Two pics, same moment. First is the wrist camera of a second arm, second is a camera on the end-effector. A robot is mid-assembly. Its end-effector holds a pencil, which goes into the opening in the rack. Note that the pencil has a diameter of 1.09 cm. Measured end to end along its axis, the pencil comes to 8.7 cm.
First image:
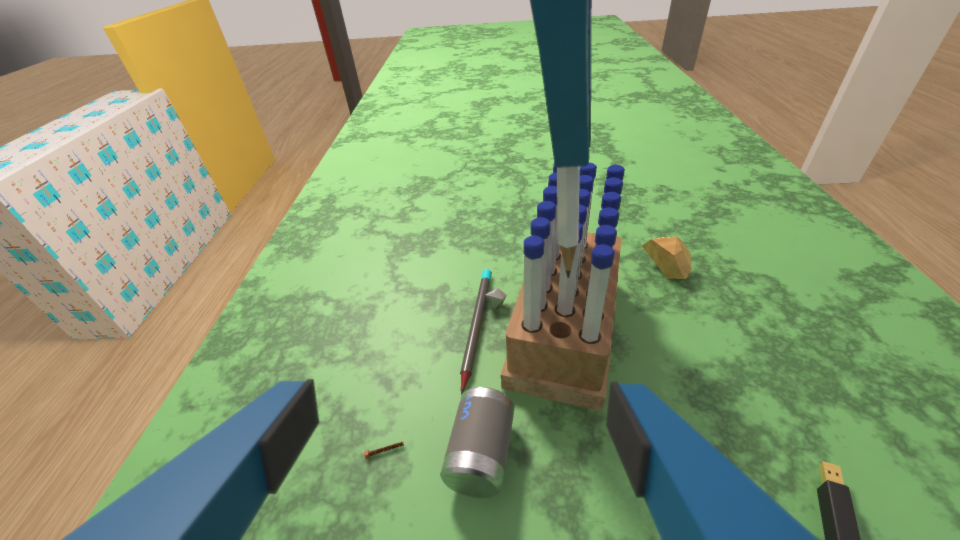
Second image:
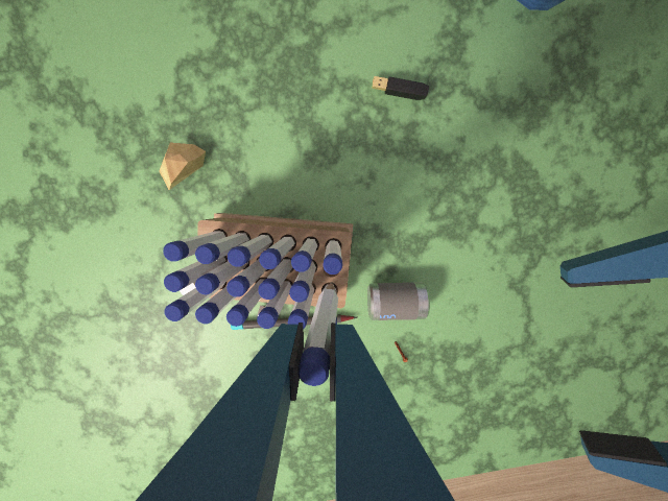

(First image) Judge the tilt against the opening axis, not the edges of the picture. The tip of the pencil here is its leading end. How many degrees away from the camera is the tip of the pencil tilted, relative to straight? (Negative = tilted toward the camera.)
-4°
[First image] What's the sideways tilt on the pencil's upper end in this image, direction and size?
Left, 4°
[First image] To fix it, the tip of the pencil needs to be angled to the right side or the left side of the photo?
It needs to be angled to the left side.
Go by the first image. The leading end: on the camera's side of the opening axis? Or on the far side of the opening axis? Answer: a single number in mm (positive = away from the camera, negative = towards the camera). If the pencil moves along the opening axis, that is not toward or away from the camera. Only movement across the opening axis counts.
-0.6
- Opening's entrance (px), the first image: [560, 330]
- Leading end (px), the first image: [568, 277]
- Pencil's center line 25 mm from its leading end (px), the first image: [568, 238]
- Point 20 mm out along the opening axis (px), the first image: [562, 307]
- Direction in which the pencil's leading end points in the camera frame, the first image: [0.11, 0.80, 0.59]
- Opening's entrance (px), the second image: [331, 268]
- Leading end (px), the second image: [331, 282]
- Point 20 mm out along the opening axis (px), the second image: [331, 275]
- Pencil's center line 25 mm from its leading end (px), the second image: [328, 298]
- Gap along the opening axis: 43.8 mm
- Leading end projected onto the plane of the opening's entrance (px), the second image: [332, 266]
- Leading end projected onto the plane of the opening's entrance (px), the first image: [563, 331]
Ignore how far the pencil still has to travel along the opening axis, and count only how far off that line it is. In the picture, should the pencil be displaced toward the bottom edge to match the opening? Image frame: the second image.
Yes
